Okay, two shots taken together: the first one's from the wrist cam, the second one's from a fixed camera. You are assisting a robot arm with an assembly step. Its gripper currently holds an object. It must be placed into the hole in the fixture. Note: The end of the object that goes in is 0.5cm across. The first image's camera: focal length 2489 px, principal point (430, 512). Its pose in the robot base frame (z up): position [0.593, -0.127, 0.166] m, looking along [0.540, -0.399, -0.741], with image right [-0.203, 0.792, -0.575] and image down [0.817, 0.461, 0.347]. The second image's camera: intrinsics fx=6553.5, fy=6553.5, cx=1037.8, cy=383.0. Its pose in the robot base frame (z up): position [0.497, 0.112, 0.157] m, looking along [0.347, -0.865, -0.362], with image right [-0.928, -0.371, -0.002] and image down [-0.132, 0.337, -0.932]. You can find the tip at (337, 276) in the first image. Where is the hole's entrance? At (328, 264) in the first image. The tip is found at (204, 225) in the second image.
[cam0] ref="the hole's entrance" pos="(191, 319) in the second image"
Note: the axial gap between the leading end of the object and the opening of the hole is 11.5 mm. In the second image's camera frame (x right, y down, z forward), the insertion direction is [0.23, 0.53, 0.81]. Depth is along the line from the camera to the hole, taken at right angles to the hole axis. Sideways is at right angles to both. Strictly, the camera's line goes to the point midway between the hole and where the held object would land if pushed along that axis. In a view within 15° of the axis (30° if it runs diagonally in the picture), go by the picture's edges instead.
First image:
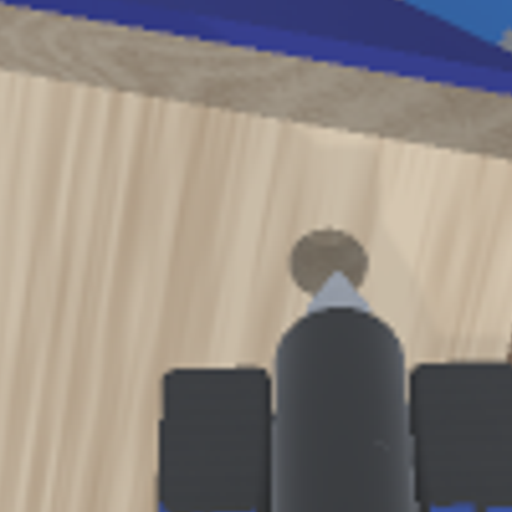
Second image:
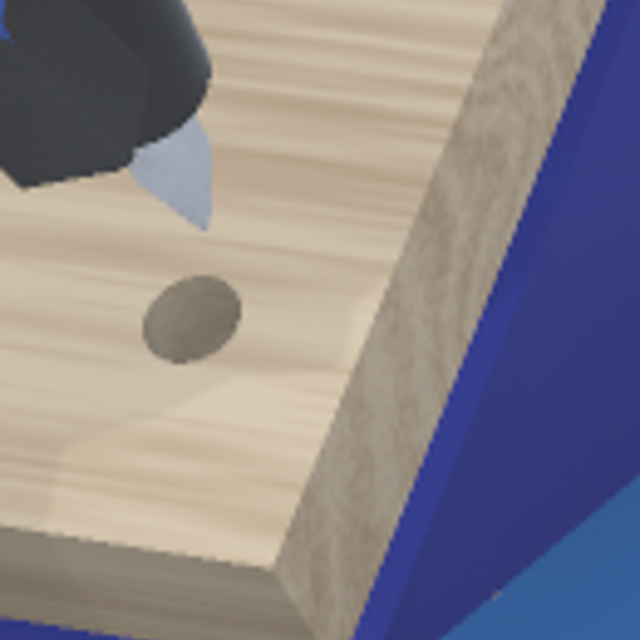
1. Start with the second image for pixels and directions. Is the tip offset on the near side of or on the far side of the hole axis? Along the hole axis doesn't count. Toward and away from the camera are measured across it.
near side

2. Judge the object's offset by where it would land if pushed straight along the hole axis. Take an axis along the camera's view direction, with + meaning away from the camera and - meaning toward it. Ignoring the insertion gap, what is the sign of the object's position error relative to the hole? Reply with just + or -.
-

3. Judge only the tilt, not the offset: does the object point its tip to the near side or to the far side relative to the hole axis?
far side

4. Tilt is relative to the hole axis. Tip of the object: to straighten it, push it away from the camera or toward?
Toward

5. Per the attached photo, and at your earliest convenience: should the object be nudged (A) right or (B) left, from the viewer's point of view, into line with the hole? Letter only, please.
B

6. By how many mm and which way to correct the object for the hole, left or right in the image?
4 mm left

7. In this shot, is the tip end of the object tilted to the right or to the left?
It's tilted to the left.

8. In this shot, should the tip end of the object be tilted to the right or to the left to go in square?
It should be tilted to the right.

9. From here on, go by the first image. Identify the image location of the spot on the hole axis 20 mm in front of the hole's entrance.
(327, 389)

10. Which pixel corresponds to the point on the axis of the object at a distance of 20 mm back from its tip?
(340, 395)

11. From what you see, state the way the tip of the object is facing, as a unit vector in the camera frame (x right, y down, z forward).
[-0.04, -0.50, 0.87]

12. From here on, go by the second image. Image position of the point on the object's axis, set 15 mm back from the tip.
(135, 87)

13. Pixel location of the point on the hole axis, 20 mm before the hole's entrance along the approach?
(80, 139)

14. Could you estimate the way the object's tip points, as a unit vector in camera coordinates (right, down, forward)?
[0.16, 0.52, 0.84]

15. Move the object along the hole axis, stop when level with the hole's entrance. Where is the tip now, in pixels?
(265, 327)

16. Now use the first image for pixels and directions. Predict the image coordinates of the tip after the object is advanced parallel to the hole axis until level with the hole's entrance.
(337, 209)

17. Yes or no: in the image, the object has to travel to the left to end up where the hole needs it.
Yes

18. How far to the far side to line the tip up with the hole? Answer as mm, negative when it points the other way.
+5
